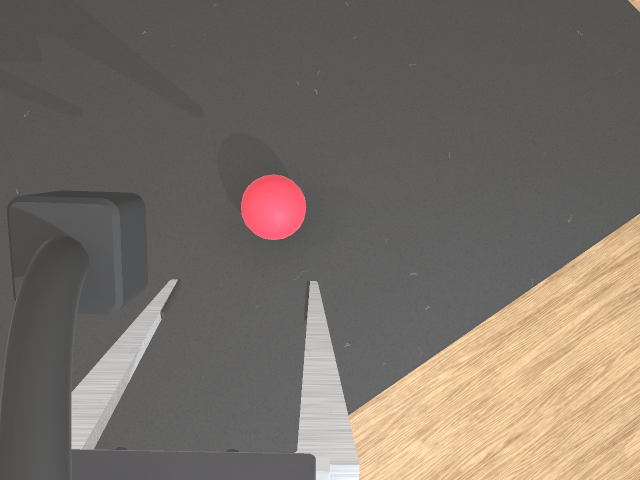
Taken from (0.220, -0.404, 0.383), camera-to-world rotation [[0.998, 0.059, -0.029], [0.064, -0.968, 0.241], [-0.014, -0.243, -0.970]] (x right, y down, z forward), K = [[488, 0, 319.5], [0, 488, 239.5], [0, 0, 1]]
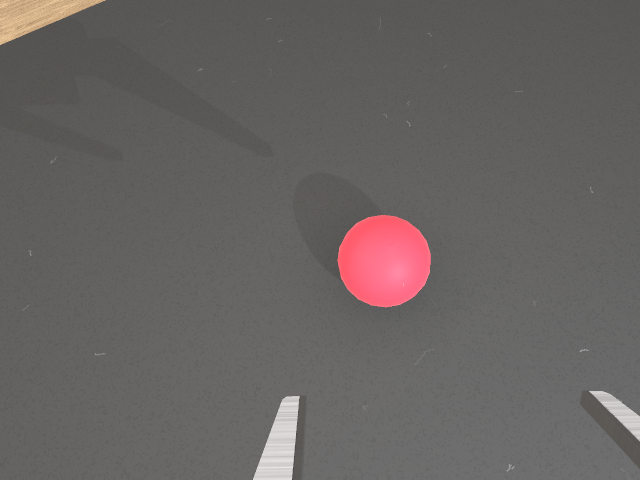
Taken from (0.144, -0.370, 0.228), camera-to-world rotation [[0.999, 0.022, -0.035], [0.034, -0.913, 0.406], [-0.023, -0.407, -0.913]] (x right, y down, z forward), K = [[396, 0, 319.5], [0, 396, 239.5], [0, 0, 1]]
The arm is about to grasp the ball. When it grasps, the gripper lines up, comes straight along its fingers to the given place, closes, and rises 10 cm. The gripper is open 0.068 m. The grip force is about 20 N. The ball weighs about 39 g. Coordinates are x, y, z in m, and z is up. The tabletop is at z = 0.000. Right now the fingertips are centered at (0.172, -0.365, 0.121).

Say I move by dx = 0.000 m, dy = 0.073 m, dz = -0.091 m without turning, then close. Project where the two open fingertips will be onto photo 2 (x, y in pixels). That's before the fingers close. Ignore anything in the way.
(322, 261) and (449, 258)

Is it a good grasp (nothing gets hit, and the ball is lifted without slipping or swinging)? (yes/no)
yes
